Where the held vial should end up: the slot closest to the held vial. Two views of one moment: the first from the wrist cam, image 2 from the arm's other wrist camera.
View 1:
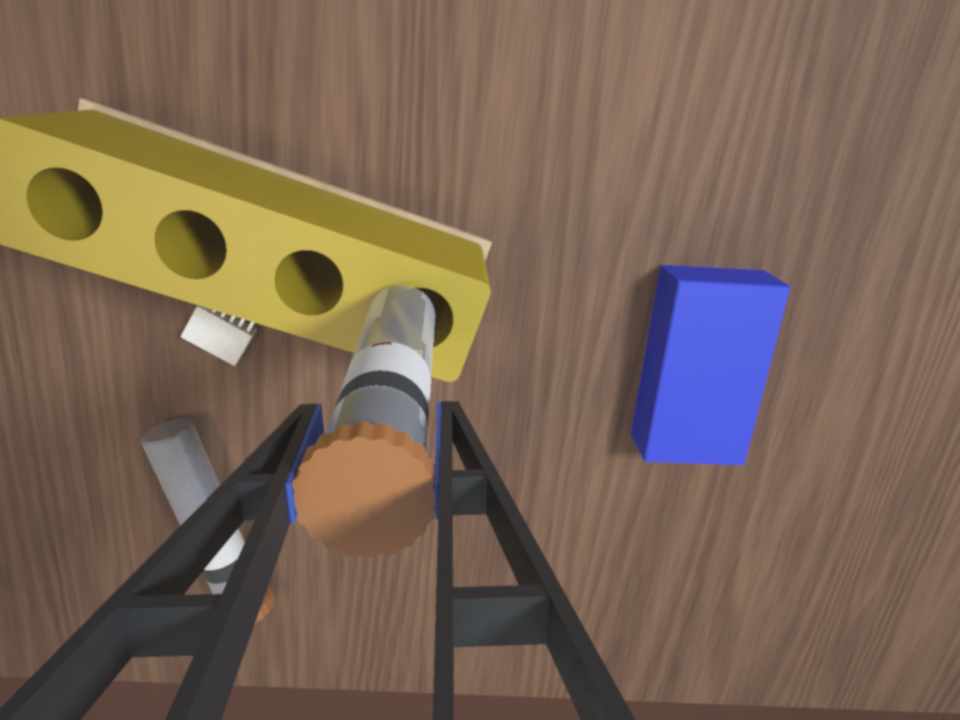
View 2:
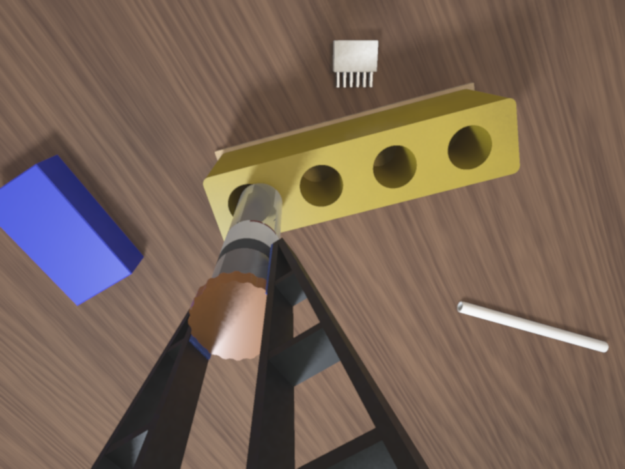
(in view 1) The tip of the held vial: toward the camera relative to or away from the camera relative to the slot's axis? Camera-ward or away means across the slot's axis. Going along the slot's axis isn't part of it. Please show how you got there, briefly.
View 1: tip at (402, 315), slot at (420, 319)
View 2: tip at (261, 203), slot at (249, 204)
Let g be the gap along the axis, d the offset away from view 1's camera, and s the offset to the right in view 1
s ≈ -5.6 mm
In view 1 it looks -0.5 mm out along the axis: 0.34 g + 0.94 d + 0.04 s = -0.5
In view 2 it looks -2.1 mm out along the axis: 0.34 g - 0.71 d + 0.62 s = -2.1
Solving: g = 1.9 mm, d = -1.0 mm
So: toward

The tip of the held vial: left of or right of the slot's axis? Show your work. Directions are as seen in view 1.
Tip at (402, 315), slot at (420, 319)
Gap along the axis ≈ 1.9 mm
Pushed straight in, it lands at (402, 313)
Its miss has a component of 18.5 px left
Scale that way ≈ 3.31 px/mm
Offset = 18.5 / 3.31 = 5.6 mm
So: left

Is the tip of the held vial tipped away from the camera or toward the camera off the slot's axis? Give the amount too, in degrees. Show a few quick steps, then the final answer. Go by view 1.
If it were straight, the held vial would be seen about 20° from end-on
It's seen about 20° from end-on
Its back end leans 20 - 20 = 0°
So: 0°
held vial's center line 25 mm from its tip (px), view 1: (396, 346)
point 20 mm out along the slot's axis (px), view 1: (417, 343)
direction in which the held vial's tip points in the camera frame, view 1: [-0.04, -0.39, 0.92]
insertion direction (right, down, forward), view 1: [-0.04, -0.39, 0.92]
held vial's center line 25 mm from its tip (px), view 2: (256, 223)
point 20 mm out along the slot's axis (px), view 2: (245, 220)
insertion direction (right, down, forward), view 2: [-0.04, -0.39, 0.92]
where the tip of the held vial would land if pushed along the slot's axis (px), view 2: (261, 201)

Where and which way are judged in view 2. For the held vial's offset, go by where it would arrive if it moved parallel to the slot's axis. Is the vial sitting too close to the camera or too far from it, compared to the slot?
Too close

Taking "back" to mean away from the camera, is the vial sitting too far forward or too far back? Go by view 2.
too far forward
